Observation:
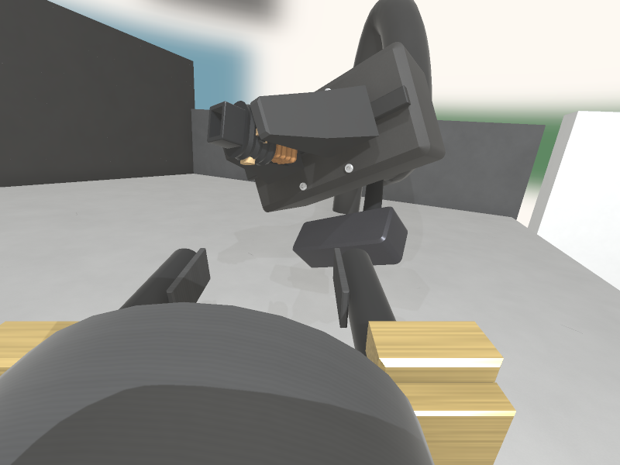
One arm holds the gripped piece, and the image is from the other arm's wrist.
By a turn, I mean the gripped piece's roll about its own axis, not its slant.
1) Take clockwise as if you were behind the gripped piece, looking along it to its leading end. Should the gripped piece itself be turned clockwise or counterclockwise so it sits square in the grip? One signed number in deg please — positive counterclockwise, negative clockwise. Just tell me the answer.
-18
